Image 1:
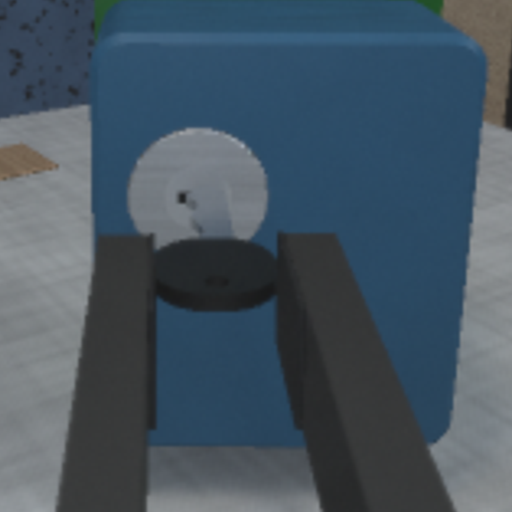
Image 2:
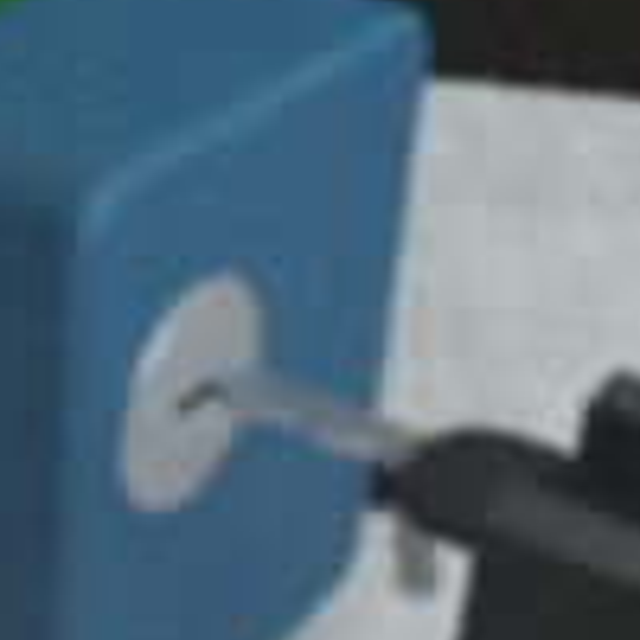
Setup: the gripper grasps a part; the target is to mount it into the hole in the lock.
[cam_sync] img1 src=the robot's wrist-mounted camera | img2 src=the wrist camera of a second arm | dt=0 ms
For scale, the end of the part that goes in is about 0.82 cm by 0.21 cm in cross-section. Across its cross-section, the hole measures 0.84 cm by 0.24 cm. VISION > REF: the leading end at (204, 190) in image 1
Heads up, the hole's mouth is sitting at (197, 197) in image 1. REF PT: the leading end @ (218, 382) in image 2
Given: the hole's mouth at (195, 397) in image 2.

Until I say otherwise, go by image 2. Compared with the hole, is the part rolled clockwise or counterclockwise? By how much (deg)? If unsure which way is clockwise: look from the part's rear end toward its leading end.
counterclockwise, 1 deg
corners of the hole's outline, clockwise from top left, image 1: (177, 192), (218, 192), (217, 203), (177, 202)
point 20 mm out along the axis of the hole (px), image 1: (201, 238)
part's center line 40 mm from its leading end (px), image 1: (215, 281)
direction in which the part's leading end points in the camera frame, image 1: [0.01, -0.28, 0.96]
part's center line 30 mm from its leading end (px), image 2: (443, 470)
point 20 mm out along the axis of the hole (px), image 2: (341, 455)
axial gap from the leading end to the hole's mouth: 2.2 mm
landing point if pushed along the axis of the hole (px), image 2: (202, 376)
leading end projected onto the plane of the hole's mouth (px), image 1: (204, 186)
